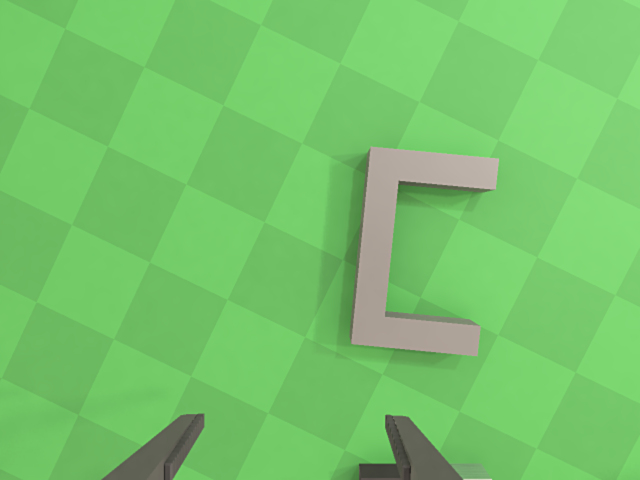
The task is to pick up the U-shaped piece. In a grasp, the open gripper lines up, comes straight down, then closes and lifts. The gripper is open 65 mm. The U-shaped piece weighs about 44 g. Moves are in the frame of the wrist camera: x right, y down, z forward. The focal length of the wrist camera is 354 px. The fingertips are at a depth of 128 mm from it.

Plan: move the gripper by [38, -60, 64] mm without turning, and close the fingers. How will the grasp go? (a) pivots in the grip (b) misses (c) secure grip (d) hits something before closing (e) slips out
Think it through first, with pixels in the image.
Open fingertips: [313, 249] and [433, 249]
Their height above the table: 11 mm
Way in: clear.
The fingers overlap it by 4 mm from their tips.
Width at the pads: 16 mm
Once gripped, the pads press on it about 5° from head-on.
Weight: about 44 g
Center of mass: [404, 249], 17 mm horizontally from the middle of where it's gripped
The pads can hold that.
Answer: c
